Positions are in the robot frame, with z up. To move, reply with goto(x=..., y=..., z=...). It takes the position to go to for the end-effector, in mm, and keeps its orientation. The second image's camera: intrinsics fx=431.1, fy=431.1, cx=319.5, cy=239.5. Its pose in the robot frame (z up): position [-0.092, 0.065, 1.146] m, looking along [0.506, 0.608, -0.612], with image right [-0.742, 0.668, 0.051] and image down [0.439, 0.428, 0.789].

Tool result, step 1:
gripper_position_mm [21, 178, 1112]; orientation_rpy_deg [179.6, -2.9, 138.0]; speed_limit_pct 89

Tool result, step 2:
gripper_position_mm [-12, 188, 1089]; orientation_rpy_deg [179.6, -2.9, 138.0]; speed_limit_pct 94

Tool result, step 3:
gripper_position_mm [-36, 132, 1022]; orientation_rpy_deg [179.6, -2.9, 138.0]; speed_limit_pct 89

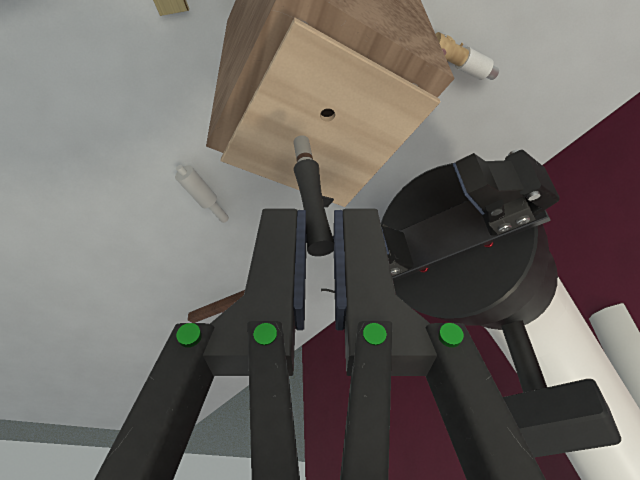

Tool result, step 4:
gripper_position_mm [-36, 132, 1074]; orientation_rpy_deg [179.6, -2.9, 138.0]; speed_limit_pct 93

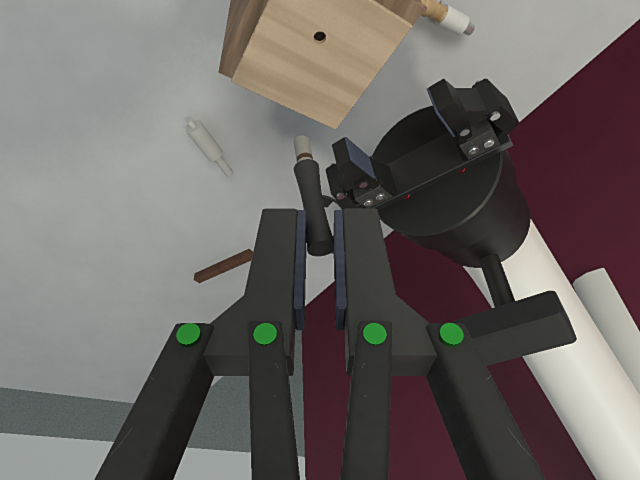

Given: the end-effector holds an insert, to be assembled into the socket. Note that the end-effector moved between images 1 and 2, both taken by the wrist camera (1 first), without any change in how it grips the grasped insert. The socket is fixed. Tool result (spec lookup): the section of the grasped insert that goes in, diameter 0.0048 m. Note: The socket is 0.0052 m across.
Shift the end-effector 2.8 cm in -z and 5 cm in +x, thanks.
goto(x=14, y=132, z=1046)
